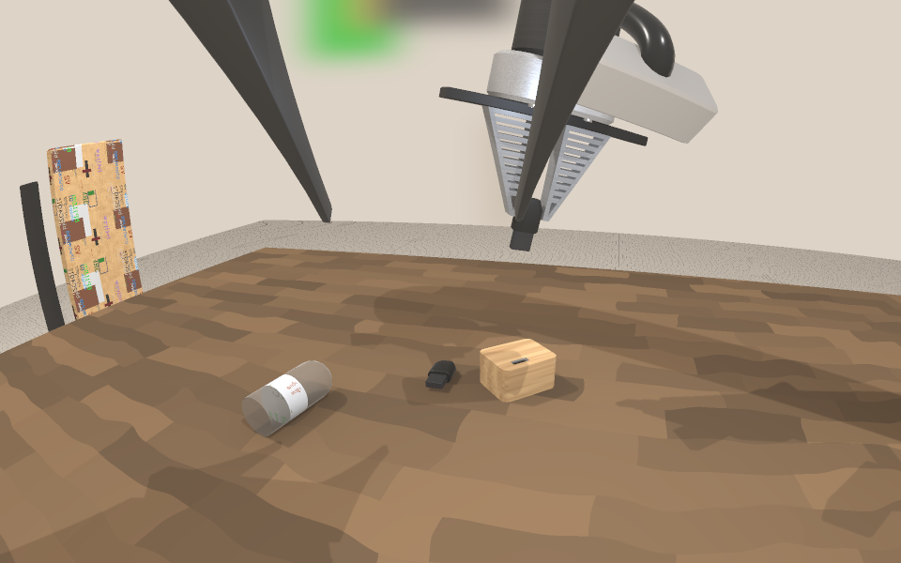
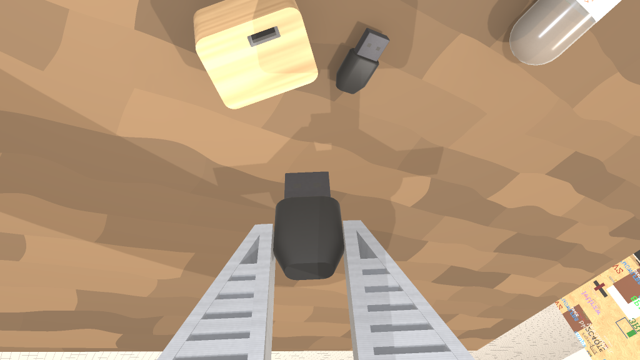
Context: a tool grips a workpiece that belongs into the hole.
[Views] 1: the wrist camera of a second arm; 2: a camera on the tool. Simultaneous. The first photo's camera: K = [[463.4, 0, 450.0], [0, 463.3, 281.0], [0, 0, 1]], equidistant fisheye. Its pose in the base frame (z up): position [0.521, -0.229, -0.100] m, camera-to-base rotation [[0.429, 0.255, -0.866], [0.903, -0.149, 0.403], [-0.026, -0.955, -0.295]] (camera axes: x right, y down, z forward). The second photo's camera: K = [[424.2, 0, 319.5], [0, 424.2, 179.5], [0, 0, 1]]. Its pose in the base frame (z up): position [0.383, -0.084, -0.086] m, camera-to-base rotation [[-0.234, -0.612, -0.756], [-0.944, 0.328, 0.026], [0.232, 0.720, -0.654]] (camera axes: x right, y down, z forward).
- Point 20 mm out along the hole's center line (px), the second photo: [272, 64]
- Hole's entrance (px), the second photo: [263, 36]
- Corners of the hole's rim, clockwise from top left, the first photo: [509, 361], [525, 357], [529, 360], [513, 364]

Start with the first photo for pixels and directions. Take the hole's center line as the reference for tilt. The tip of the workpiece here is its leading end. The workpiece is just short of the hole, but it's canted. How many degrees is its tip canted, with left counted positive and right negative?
+13°

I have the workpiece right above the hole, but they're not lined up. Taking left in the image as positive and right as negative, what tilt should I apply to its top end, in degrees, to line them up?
13°
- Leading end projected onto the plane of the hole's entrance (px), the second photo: [267, 43]
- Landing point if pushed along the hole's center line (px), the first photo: [516, 359]
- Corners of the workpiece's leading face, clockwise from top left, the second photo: [285, 172], [328, 170], [328, 183], [286, 184]
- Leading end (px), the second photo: [307, 177]
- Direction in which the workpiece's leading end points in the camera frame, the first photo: [-0.19, 0.91, 0.36]
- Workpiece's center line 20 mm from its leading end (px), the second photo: [308, 231]
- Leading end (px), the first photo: [519, 249]

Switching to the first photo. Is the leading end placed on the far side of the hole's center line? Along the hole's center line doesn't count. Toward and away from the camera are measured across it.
Yes

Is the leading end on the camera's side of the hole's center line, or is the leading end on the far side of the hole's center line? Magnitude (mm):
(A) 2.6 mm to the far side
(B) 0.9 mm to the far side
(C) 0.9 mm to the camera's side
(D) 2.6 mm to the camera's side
A
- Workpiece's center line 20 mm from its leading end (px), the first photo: [526, 217]

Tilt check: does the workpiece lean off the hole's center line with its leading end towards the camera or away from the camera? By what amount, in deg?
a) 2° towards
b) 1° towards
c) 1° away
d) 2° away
d

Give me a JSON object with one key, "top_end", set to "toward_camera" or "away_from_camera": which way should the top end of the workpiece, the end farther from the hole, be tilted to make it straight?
{"top_end": "away_from_camera"}

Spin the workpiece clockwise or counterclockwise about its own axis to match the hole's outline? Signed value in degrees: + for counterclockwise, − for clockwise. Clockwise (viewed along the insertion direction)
14
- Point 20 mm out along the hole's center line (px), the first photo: [520, 332]
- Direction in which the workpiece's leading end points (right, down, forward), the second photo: [-0.04, -0.66, 0.75]
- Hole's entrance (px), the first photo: [519, 361]

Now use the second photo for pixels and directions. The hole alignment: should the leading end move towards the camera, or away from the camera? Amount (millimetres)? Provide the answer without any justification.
3.3 mm towards

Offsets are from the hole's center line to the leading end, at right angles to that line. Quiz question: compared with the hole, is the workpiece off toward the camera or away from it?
Away from it
